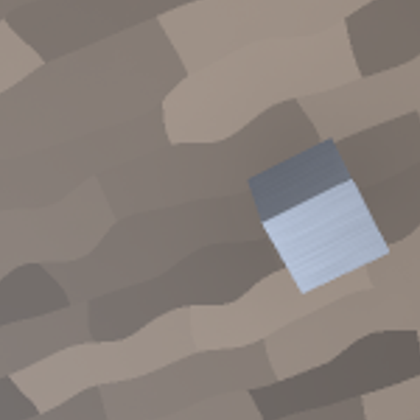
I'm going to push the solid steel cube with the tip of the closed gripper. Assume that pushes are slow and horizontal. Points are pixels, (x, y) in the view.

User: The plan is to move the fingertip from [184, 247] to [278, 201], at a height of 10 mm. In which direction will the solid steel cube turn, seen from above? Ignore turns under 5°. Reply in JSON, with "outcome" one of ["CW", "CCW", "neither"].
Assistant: {"outcome": "CW"}
